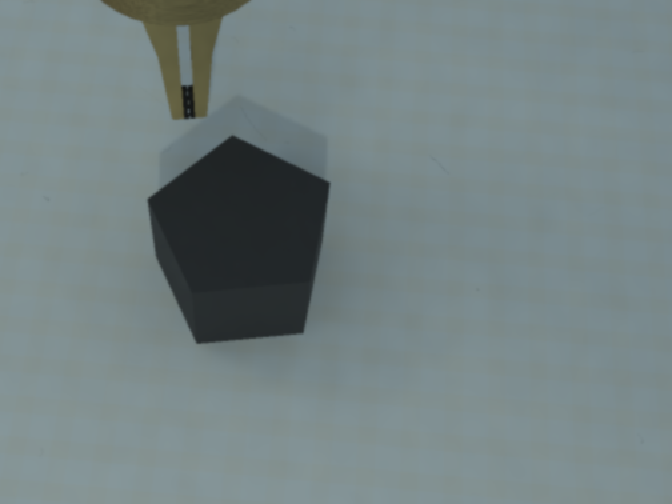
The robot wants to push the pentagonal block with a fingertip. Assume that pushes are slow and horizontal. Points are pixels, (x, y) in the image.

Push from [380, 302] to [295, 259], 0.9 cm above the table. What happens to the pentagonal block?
It slides, and turns counterclockwise by about 15° (seen from above).

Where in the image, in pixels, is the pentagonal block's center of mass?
[242, 246]
